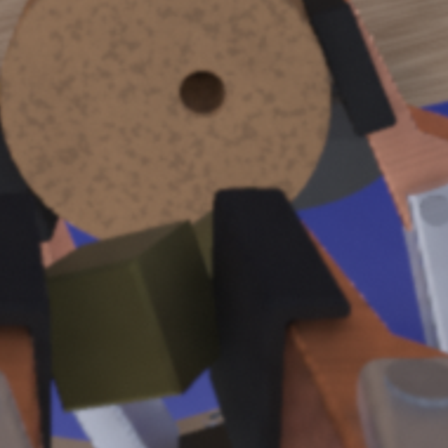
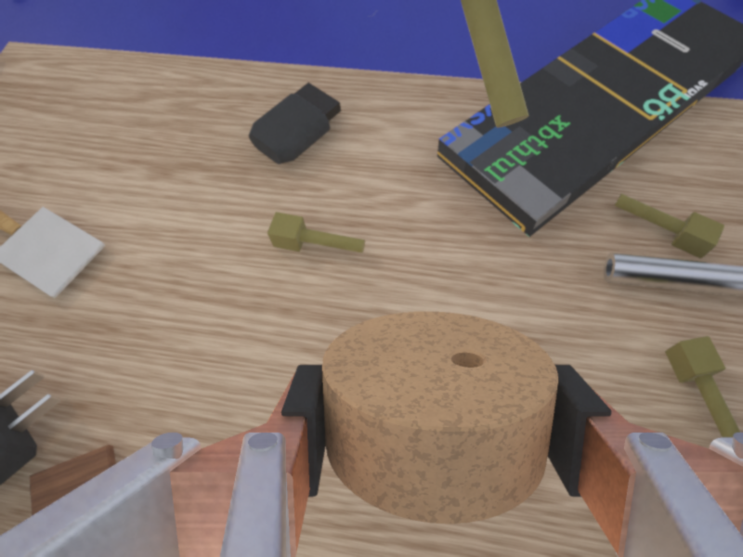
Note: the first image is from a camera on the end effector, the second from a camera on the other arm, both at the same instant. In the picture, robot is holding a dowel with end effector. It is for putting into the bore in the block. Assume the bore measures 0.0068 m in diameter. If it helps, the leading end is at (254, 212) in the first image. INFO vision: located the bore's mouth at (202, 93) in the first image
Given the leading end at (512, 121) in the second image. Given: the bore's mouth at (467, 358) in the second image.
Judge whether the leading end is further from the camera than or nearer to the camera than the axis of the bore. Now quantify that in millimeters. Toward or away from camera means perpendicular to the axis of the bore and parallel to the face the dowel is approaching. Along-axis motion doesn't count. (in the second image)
further, 2.3 mm
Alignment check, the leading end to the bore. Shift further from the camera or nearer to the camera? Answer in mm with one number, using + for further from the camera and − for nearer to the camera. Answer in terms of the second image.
-2.3
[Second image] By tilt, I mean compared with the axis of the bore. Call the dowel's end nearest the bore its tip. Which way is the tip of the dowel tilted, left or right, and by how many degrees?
Right, 20 degrees
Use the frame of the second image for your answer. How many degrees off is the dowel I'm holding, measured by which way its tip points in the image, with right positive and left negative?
20°
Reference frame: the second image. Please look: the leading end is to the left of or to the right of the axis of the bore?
right
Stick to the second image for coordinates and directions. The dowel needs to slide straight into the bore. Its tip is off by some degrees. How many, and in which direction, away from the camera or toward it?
11 degrees, toward the camera.
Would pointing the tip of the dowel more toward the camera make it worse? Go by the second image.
Yes
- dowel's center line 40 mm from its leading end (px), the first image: (99, 336)
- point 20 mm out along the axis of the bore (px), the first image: (205, 143)
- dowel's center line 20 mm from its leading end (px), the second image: (481, 12)
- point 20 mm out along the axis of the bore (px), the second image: (473, 268)
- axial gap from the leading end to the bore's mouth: 47.8 mm
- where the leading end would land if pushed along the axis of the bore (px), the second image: (491, 355)
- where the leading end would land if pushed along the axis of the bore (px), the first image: (234, 74)
